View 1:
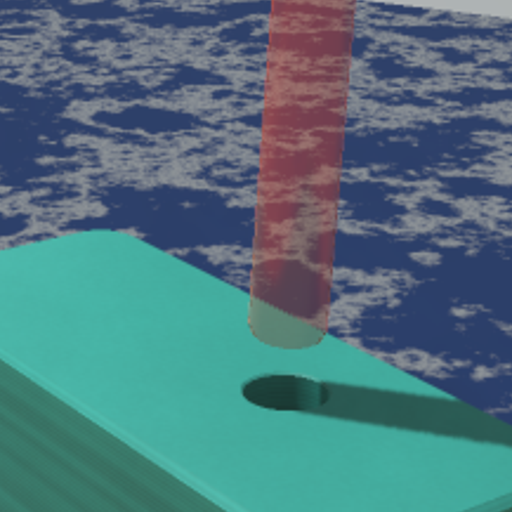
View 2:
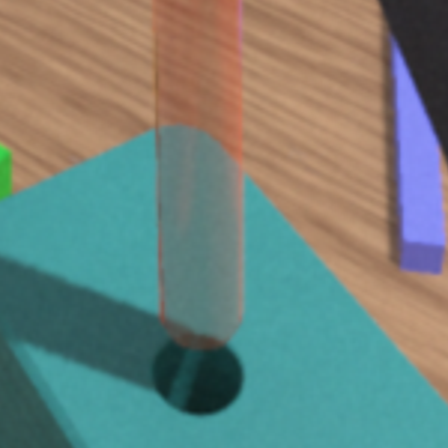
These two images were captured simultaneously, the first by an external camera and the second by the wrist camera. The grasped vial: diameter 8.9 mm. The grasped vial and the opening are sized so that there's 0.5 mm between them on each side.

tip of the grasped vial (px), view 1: (287, 332)
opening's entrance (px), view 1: (286, 390)
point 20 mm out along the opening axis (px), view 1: (288, 223)
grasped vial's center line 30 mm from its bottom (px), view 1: (307, 78)
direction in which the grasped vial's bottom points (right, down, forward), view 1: [-0.05, 0.97, 0.25]
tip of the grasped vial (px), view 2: (201, 318)
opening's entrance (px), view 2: (197, 372)
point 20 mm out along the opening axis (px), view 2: (206, 235)
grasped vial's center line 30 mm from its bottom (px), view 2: (198, 89)
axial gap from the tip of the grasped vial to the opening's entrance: 7.3 mm
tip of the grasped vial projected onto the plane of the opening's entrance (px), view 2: (198, 366)
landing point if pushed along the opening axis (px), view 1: (286, 393)
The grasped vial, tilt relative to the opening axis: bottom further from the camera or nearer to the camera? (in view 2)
nearer
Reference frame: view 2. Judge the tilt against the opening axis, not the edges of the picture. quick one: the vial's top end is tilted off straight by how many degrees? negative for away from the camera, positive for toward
-2.9°
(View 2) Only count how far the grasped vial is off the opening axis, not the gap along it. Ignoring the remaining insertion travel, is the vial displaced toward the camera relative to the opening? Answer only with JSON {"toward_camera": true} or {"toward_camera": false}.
{"toward_camera": false}
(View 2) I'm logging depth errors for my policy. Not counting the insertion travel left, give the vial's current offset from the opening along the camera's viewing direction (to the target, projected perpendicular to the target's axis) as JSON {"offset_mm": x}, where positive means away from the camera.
{"offset_mm": 0.7}
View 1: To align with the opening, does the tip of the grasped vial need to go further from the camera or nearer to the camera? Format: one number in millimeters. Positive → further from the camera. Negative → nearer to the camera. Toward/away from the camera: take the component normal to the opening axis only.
0.7
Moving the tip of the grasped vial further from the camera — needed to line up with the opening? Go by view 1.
yes
